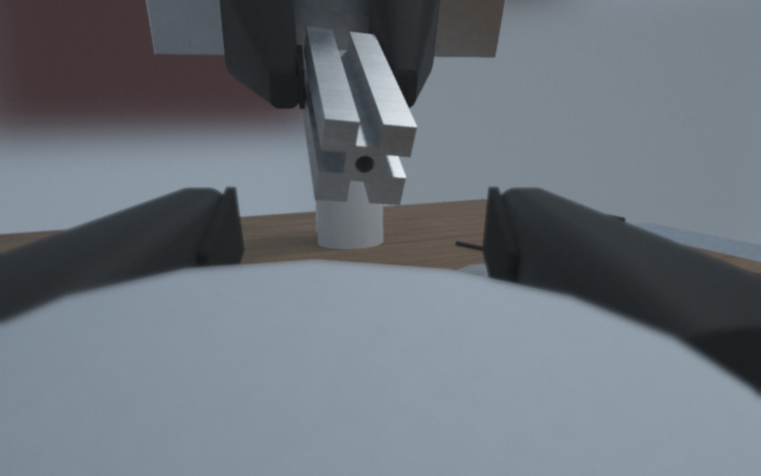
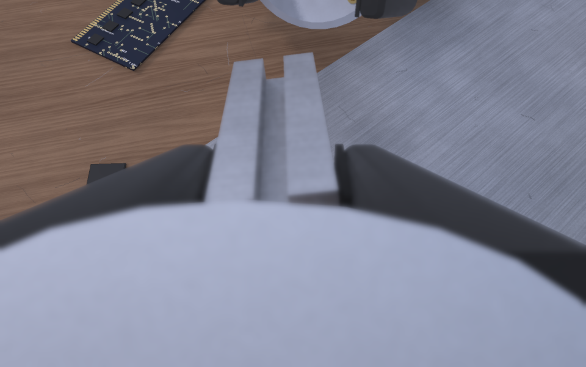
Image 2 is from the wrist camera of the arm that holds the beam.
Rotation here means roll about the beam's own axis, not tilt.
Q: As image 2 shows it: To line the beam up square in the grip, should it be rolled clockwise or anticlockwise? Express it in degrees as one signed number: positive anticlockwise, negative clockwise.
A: -7

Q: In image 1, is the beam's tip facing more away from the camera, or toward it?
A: toward

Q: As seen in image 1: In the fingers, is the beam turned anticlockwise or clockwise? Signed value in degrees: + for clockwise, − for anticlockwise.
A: 7

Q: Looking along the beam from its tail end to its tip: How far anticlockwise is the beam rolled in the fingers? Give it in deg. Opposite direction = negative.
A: 7
